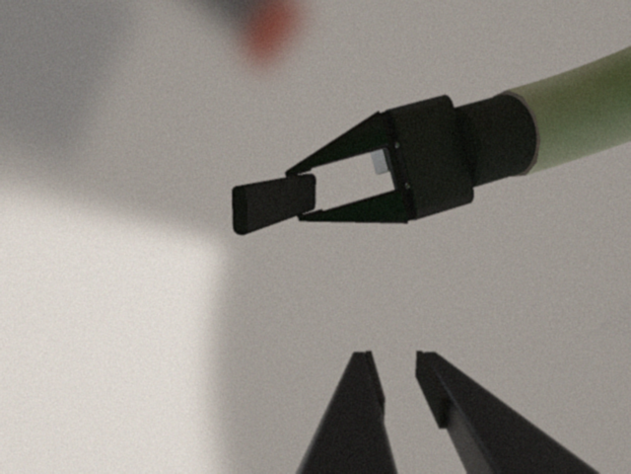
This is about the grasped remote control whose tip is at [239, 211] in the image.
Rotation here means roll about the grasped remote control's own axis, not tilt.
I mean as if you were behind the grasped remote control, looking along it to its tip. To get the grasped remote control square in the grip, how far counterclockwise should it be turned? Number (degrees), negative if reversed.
-19
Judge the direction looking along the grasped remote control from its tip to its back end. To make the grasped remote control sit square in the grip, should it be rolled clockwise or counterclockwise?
Counterclockwise
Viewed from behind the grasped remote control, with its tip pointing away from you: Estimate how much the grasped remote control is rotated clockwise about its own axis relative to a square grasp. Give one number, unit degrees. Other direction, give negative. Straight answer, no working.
-19
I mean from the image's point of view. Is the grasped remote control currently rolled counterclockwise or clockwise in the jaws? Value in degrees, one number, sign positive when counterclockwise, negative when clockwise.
-19
